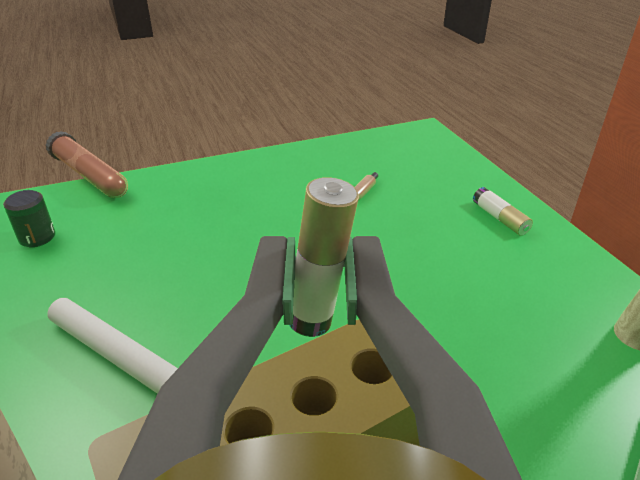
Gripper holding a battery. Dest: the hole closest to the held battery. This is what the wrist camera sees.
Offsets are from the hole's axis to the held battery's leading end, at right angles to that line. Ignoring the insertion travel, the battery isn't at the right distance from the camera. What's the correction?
Move it farther from the camera.
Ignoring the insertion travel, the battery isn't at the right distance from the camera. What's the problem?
It's too close to the camera.
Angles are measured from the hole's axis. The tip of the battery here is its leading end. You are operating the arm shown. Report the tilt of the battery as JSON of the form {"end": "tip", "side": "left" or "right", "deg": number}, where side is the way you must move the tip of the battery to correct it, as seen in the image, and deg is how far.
{"end": "tip", "side": "right", "deg": 8}
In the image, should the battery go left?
No
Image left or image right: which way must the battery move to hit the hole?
Image right
